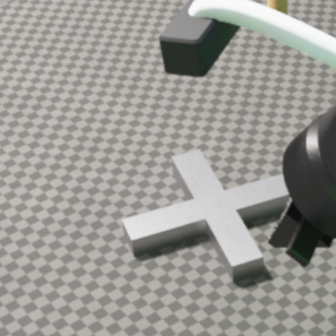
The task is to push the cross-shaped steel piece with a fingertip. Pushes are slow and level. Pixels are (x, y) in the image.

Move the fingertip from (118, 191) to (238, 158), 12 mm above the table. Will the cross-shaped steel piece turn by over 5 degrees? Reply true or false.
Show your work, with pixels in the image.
In the image, it goes mostly right.
The center of mass is at (215, 212).
The push's line passes above the center of mass.
Pushing right, above the center of mass, turns it clockwise.
Answer: true
